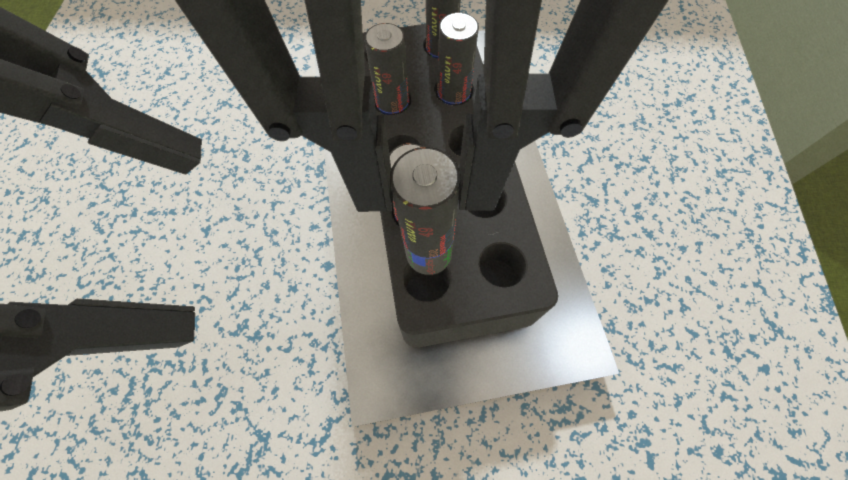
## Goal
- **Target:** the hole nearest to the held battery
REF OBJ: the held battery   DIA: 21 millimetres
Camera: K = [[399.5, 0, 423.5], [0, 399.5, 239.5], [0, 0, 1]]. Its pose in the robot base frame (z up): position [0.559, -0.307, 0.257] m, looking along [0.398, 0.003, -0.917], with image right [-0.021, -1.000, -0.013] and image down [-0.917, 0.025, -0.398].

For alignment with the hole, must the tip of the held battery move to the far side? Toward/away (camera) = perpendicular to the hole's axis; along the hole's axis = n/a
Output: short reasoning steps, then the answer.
Lower end at (429, 252), hole at (426, 278)
Gap along the axis ≈ 22.9 mm
Pushed straight in, it lands at (429, 269)
Its miss has a component of 8.8 px to the far side
Scale that way ≈ 1.87 px/mm
Offset = 8.8 / 1.87 = 4.7 mm
Answer: No
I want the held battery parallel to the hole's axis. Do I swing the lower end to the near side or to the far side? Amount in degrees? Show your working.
If it were straight, the held battery would be seen about 22° from end-on
It's seen about 19° from end-on
Its tail end leans 22 - 19 = 3° to the near side, so its lower end points to the far side
Answer: 3° to the near side
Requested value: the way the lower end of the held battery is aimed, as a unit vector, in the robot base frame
[0.05, -0.02, -1.00]
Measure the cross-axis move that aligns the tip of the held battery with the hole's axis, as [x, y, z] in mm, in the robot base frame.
[-4.7, 1.2, 0.0]
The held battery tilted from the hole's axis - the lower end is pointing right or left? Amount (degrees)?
1° right
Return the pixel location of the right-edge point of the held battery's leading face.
(451, 252)
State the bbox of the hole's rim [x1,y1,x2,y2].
[403, 256, 450, 301]
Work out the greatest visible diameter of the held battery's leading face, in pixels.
46
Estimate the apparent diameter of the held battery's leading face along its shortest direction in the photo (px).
43
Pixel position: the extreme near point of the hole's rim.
(427, 301)
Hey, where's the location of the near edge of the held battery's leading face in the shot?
(429, 274)
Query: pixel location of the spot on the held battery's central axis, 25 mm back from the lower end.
(427, 232)
